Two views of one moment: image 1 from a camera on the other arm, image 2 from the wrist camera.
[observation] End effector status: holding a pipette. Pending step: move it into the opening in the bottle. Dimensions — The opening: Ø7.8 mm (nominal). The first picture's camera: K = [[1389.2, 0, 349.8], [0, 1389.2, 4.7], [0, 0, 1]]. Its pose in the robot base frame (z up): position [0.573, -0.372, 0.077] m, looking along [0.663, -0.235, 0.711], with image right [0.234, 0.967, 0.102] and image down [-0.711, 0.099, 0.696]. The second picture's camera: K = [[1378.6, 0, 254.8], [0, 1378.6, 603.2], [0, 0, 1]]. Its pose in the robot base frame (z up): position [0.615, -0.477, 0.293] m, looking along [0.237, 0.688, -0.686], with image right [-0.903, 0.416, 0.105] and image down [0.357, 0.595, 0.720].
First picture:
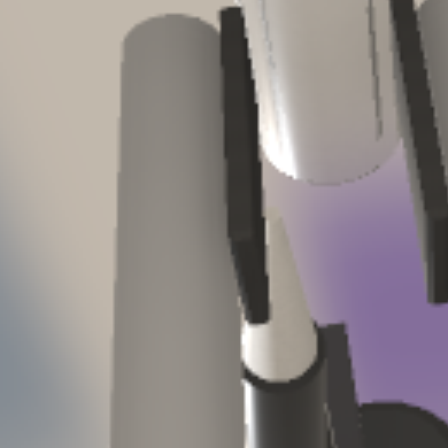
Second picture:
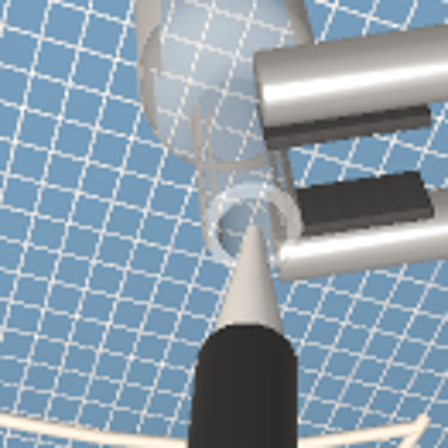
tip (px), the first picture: (271, 214)
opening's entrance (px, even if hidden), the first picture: (331, 128)
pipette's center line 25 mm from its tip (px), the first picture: (279, 343)
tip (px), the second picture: (254, 231)
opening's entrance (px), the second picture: (252, 230)
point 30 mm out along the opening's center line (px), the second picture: (277, 392)
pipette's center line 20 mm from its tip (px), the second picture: (249, 331)
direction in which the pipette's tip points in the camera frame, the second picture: [0.03, -0.66, 0.75]
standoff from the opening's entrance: 10.2 mm
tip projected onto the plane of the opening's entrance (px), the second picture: (247, 183)
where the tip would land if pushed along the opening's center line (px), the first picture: (257, 137)

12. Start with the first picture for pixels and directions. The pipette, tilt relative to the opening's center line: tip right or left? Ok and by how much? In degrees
4 degrees right

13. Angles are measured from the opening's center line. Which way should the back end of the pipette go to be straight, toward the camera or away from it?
Toward the camera, by 6°.
